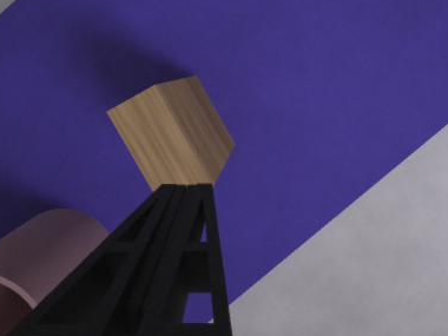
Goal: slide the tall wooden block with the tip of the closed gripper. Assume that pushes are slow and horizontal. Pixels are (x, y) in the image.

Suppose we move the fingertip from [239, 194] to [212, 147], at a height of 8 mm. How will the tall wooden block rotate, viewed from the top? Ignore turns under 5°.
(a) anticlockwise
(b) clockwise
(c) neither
c
